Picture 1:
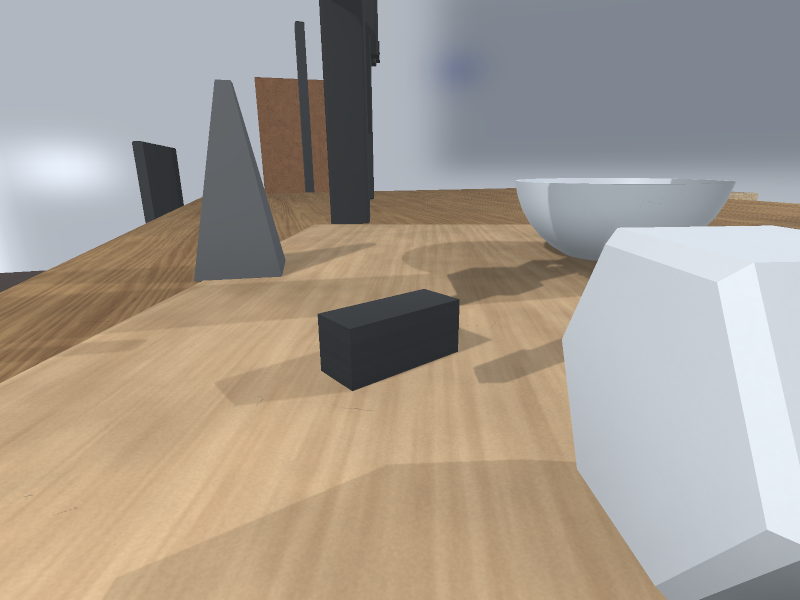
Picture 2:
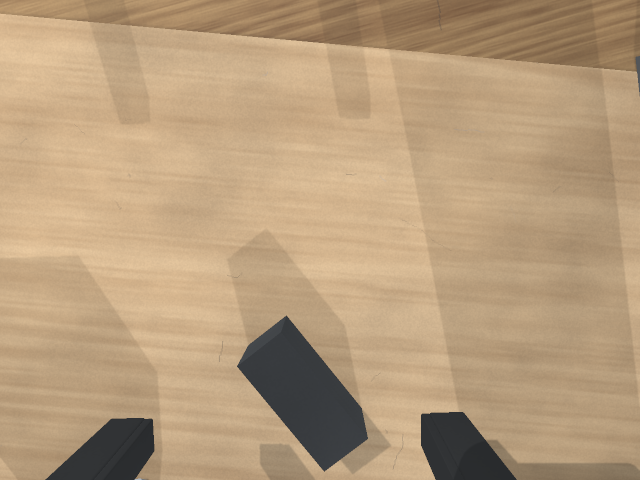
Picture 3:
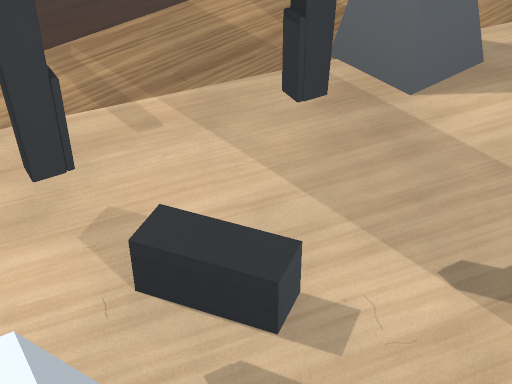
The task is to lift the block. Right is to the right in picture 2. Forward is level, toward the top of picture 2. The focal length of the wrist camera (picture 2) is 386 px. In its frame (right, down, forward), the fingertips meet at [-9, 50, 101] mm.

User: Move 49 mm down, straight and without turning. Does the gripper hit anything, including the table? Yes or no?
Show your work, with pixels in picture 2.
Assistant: Path of the gripper's tip: [287, 431] to [298, 359]
Height above the table: 58 mm to 9 mm
Nothing is in the way.
Answer: No

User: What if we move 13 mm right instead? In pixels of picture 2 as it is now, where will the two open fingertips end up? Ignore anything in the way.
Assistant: [204, 434] and [471, 429]
